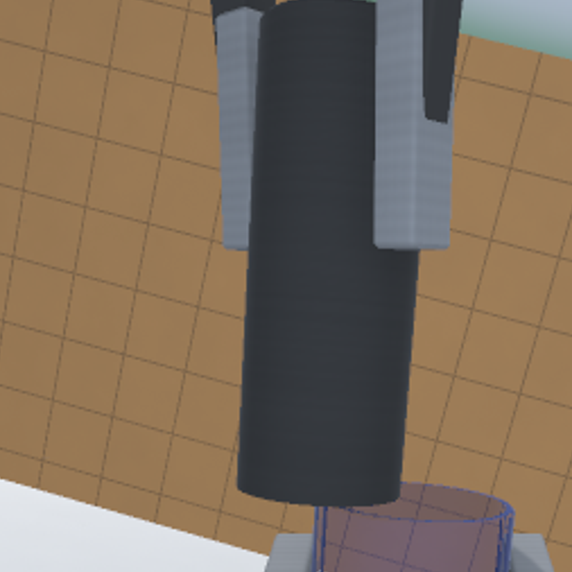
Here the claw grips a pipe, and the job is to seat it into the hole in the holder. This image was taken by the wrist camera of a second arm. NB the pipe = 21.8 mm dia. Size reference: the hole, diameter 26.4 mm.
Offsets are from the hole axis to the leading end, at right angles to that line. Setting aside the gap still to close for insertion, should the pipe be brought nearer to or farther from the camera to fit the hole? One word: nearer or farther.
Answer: farther
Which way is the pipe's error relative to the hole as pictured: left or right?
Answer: Left
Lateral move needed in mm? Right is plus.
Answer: 13.5 mm
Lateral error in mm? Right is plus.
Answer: -13.5 mm
